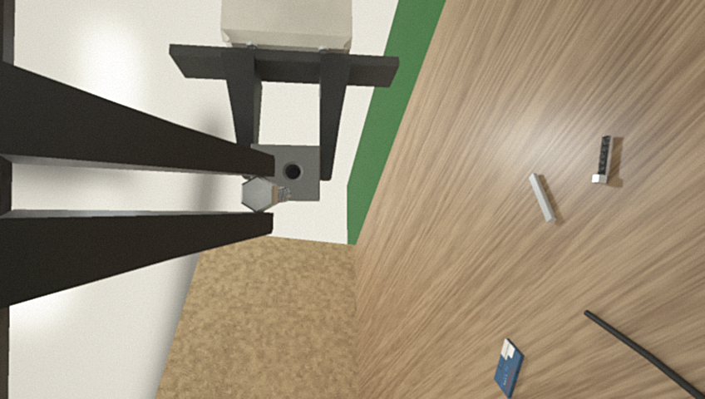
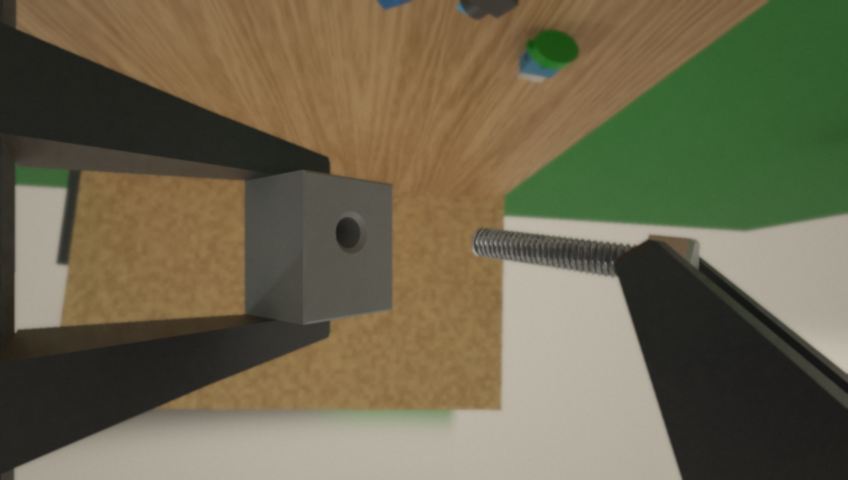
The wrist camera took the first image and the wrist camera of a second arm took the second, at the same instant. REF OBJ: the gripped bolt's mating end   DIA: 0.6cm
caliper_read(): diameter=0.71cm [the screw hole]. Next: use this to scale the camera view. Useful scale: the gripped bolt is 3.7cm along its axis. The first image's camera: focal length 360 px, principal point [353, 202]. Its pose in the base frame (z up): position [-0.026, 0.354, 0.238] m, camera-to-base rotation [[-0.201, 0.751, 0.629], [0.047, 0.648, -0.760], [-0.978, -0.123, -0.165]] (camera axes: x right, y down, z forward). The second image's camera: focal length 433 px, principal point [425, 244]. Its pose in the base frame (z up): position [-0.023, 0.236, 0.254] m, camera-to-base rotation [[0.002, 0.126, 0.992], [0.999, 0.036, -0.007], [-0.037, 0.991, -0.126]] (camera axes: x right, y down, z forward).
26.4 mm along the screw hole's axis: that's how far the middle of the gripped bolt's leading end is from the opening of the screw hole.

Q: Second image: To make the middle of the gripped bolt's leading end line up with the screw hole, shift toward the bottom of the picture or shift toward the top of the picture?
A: Up

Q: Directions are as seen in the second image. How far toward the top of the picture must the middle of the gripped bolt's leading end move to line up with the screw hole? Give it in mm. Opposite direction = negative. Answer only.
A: 2

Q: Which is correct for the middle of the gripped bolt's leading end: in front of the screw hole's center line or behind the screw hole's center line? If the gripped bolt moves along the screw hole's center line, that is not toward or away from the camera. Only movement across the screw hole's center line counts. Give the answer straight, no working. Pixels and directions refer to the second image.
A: Behind

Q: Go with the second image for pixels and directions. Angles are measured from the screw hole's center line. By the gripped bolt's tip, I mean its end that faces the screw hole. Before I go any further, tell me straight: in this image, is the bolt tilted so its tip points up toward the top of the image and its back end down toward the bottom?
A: Yes
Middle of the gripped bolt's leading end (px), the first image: [283, 194]
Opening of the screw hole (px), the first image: [292, 171]
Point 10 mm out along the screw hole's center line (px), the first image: [291, 170]
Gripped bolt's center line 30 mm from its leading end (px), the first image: [263, 194]
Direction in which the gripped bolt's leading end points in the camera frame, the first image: [0.01, -0.02, 1.00]
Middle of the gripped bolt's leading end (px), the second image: [479, 241]
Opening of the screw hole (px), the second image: [351, 232]
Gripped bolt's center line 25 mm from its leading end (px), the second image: [607, 259]
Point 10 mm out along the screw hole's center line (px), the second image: [383, 231]
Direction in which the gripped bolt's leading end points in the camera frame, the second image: [-0.76, -0.12, 0.64]
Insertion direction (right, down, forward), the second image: [-0.77, 0.01, 0.64]
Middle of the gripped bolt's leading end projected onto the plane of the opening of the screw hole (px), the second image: [385, 242]
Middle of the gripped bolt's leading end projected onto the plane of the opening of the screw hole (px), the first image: [287, 194]

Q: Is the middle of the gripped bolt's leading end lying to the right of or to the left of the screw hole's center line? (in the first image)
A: Left

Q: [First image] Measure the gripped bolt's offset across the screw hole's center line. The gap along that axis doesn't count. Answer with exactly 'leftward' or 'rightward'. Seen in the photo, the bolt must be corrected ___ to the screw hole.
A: rightward
